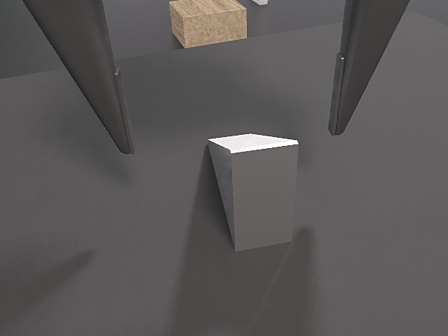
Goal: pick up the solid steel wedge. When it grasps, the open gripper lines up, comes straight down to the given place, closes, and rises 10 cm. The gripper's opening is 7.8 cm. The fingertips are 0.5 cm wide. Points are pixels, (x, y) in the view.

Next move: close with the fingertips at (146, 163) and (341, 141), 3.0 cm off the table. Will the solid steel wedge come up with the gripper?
Yes
